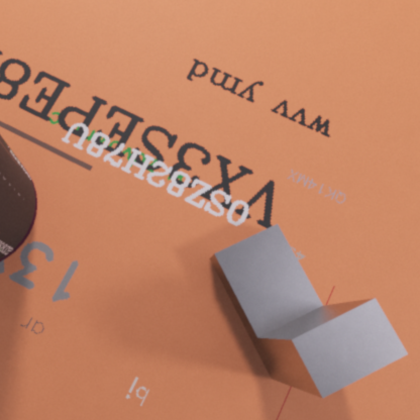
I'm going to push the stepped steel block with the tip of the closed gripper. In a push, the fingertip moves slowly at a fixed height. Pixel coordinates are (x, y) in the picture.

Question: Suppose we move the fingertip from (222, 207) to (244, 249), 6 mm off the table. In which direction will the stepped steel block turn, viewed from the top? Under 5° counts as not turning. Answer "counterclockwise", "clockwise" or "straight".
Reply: straight
